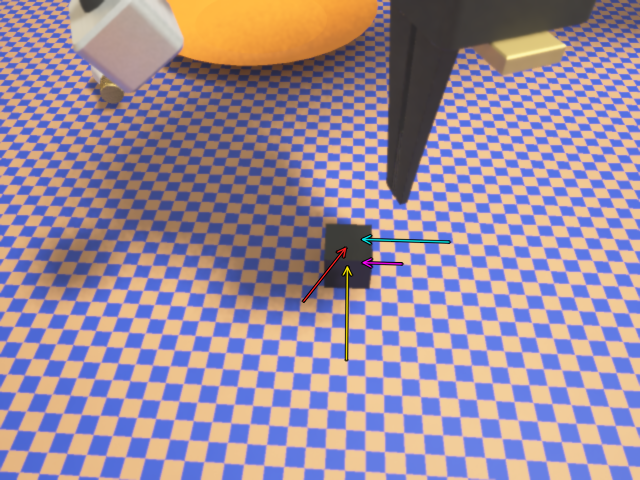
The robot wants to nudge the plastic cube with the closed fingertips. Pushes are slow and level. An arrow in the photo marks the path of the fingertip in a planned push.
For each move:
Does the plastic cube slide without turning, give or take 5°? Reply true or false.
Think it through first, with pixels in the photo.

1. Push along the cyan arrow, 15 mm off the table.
Center of mass: (347, 256)
Path: (449, 242) to (362, 239)
Looking along the push, its line passes 11 mm right of the center of mass.
Pushing on the right turns it counterclockwise.
Answer: false
